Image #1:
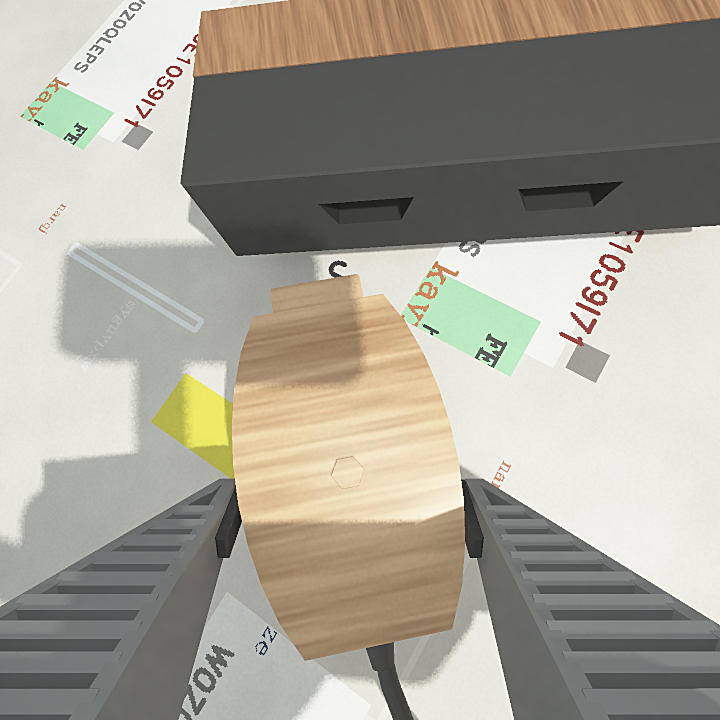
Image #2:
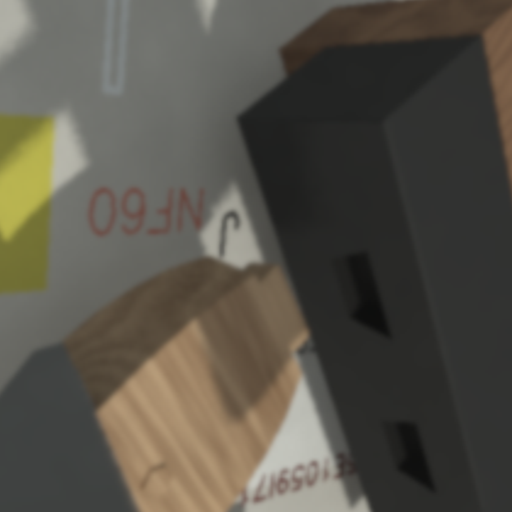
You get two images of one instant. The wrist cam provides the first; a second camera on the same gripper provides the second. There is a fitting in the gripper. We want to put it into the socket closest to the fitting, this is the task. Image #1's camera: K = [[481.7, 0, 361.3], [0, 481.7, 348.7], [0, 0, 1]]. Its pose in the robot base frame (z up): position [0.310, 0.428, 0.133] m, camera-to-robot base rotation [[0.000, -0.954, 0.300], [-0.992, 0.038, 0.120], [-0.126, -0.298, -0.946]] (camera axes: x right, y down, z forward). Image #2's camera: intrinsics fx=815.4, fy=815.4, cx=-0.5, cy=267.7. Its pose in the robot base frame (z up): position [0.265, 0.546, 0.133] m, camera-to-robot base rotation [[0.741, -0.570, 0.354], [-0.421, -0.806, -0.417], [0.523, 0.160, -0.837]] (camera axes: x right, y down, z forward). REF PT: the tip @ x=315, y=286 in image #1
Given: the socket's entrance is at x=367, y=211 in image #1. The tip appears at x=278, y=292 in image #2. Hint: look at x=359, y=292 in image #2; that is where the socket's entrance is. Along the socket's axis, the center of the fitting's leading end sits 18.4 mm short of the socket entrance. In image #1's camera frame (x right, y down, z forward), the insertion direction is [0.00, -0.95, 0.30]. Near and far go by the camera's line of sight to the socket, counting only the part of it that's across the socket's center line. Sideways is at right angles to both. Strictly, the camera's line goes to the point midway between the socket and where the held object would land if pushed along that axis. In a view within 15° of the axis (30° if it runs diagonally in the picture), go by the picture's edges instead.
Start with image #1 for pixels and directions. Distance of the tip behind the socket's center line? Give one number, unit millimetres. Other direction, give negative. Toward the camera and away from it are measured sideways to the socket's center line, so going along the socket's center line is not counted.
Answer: 4.4
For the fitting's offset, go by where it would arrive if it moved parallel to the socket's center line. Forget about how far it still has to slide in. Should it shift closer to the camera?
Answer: Yes
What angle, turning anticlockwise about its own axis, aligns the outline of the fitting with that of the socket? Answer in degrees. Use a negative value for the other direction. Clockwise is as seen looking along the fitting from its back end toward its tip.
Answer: 7
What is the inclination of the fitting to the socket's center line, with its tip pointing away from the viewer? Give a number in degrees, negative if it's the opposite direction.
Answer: -5
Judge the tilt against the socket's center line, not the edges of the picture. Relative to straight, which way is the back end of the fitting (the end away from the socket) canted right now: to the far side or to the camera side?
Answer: Far side
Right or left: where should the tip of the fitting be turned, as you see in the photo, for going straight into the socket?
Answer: right
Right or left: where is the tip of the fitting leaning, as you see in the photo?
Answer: left
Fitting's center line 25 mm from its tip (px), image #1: x=333, y=387
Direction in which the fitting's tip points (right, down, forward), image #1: [-0.19, -0.96, 0.21]
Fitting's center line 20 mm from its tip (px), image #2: x=210, y=364
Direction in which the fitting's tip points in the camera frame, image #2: [0.71, -0.68, 0.18]
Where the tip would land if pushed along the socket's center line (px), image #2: x=334, y=240
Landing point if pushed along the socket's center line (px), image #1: x=317, y=220
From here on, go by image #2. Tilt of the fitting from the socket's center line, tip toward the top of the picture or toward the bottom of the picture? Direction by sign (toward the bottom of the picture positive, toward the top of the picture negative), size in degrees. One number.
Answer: -3
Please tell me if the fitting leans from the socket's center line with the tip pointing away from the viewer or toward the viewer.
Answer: Toward
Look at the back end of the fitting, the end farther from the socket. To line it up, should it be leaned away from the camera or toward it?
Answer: Toward it
